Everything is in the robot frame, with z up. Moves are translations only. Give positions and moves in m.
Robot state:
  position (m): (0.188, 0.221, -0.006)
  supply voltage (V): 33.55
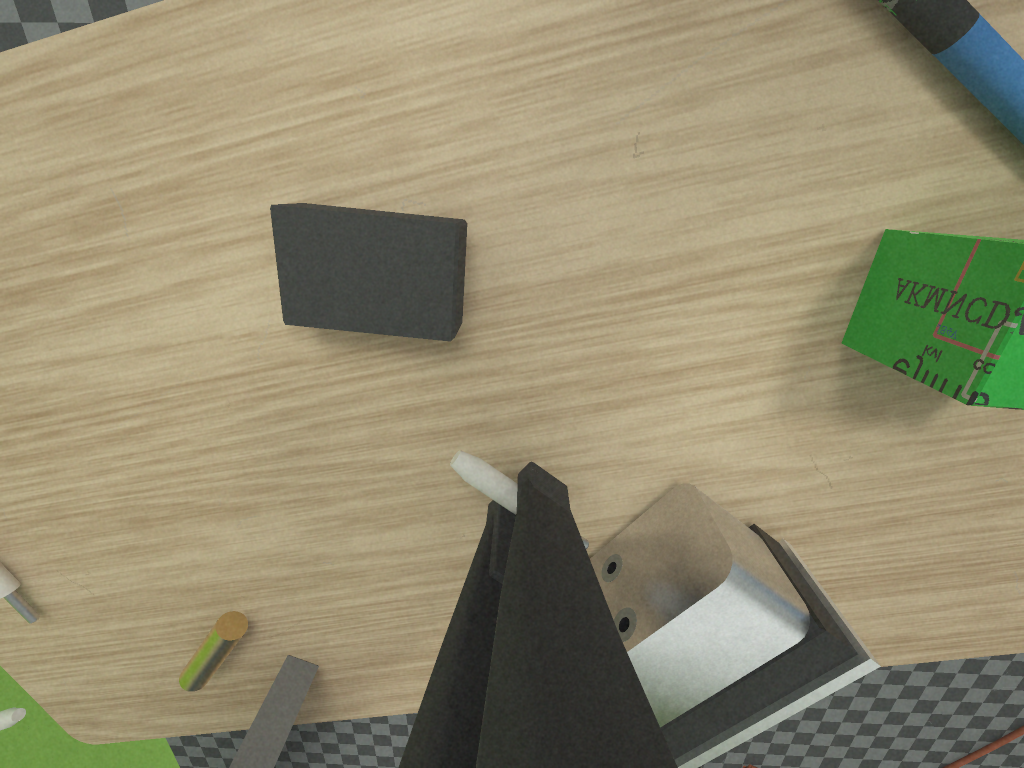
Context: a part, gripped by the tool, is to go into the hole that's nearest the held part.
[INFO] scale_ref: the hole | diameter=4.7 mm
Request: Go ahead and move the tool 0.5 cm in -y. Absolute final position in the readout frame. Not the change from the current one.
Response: (0.188, 0.216, -0.006)
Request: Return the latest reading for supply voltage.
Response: 33.55 V
